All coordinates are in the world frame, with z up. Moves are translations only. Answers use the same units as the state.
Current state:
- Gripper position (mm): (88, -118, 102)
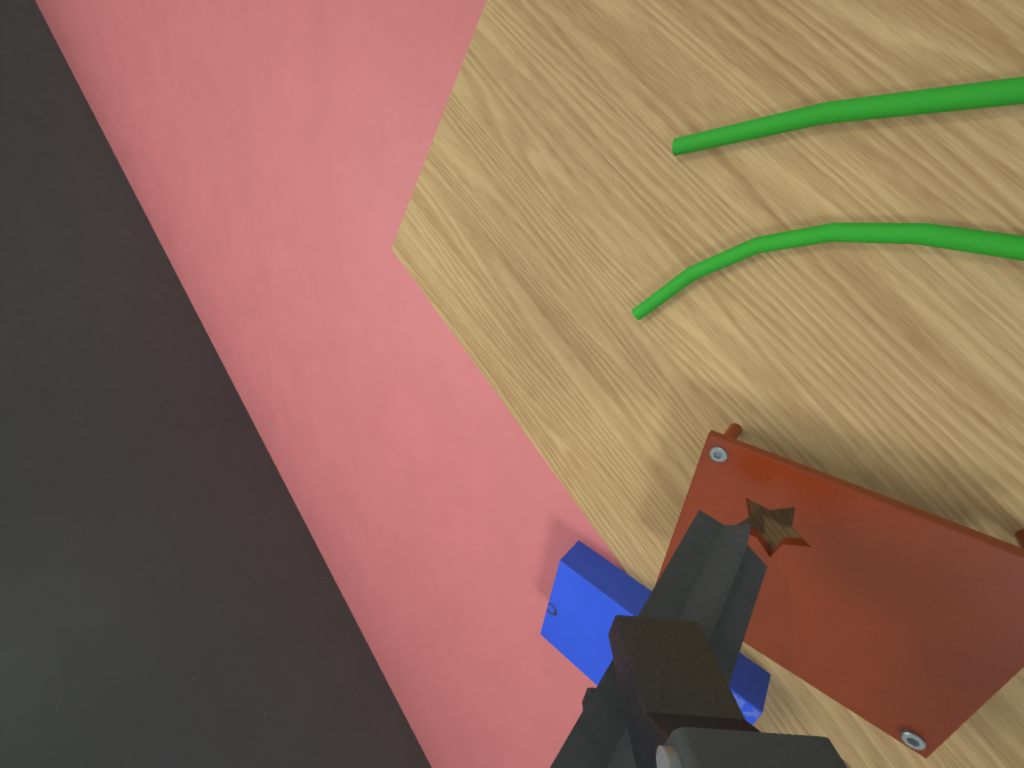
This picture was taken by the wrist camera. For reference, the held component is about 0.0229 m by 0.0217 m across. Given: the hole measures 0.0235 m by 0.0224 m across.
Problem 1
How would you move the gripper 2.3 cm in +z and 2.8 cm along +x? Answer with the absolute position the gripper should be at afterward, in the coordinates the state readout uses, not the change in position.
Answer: (116, -118, 125)
